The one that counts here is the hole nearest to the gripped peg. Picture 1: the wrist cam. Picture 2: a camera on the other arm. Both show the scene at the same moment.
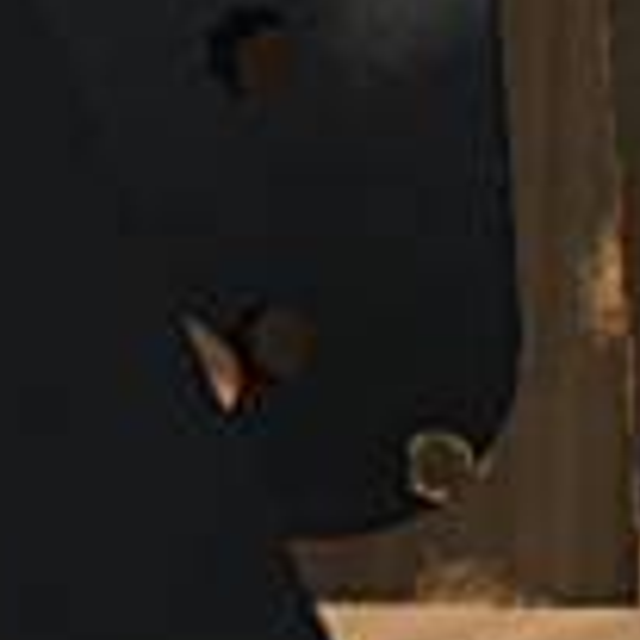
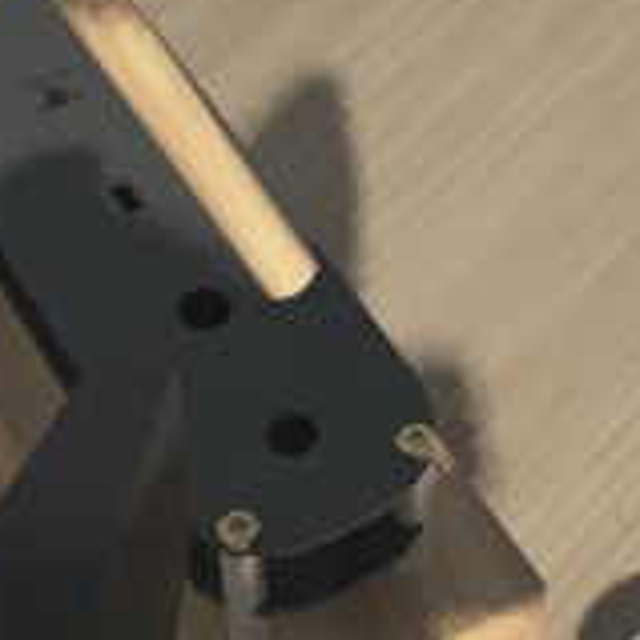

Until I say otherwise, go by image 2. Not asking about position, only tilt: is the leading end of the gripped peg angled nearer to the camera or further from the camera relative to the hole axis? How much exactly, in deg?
14 deg nearer
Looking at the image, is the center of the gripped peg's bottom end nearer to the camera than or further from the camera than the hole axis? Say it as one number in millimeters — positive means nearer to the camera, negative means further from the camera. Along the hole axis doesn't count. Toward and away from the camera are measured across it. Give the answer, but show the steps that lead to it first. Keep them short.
Leading end at (292, 279), hole at (291, 433)
Gap along the axis ≈ 31.3 mm
Pushed straight in, it lands at (299, 446)
Its miss has a component of 12.8 px nearer to the camera
Scale that way ≈ 6.98 px/mm
Offset = 12.8 / 6.98 = 1.8 mm
Answer: 1.8
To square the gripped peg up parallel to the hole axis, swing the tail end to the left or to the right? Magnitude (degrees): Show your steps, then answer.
Leading end at (292, 279)
30 mm back along its center line: (132, 54)
If it were straight, that would be at (282, 67)
The difference has a component of 152.9 px to the left
At about 11.11 px/mm, that's 152.9 / 11.11 = 13.8 mm
Its tail end leans asin(13.8 / 30) = 27° that way, so its leading end points to the right
Answer: 27 deg right
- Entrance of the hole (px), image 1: (266, 344)
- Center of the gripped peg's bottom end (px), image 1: (197, 385)
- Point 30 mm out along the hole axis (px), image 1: (200, 352)
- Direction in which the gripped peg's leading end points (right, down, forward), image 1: [0.60, 0.46, 0.65]
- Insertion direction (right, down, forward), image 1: [0.34, 0.10, 0.93]
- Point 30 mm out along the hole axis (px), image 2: (283, 273)
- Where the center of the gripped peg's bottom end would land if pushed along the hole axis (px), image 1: (267, 372)
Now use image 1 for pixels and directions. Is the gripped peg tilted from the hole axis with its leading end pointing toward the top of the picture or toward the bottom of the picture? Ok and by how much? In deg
Unclear from this view: somewhere between 0 deg and 34 deg down. A closer look or another angle would help.
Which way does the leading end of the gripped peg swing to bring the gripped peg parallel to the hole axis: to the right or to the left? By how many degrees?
Can't tell exactly from this view: somewhere between 32 deg left and 2 deg right. A closer look or another angle would help.
